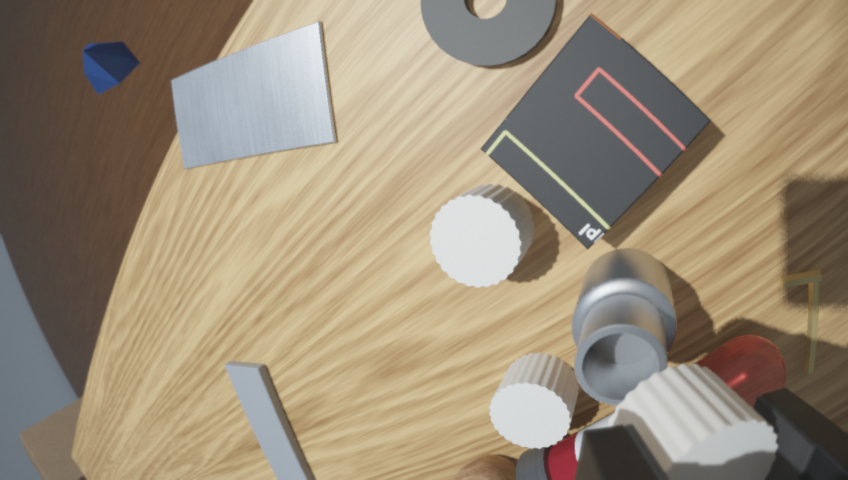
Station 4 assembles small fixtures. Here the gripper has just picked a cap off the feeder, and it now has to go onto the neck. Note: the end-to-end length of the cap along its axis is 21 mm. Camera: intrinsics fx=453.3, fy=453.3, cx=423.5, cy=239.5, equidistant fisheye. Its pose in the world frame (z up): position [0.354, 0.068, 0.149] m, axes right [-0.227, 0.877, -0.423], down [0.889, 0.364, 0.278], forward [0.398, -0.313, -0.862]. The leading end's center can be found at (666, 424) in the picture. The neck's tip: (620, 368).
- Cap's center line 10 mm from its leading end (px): (687, 452)
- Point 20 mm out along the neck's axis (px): (614, 417)
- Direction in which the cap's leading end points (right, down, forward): [-0.01, -0.24, 0.97]
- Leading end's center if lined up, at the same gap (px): (615, 411)
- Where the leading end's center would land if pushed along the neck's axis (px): (664, 379)
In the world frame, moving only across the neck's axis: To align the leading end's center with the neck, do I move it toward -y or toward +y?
-y
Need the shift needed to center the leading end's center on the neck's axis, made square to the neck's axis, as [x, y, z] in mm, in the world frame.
[1.7, -11.8, 0.0]
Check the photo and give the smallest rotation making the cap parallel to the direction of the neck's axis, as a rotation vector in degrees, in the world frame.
[24, 11, 0]
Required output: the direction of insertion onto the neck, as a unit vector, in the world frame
[0.00, 0.00, -1.00]
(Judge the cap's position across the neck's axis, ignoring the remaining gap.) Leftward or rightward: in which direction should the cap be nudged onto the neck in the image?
Leftward
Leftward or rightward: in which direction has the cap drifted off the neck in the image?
Rightward
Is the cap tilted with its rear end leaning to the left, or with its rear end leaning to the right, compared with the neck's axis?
Right
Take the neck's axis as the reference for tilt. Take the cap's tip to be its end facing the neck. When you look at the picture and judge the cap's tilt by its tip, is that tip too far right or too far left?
The tip is too far left.
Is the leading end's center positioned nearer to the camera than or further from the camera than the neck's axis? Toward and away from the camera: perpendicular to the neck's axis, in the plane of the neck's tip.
Further
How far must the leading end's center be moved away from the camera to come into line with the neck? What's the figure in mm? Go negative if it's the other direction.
-3.7
